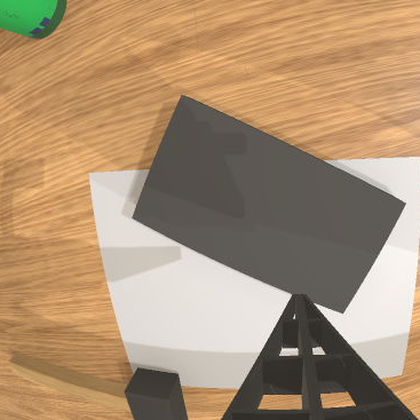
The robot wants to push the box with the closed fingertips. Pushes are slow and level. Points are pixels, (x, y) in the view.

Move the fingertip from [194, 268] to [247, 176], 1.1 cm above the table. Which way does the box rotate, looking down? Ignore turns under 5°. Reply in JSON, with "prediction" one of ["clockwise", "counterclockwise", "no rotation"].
{"prediction": "clockwise"}
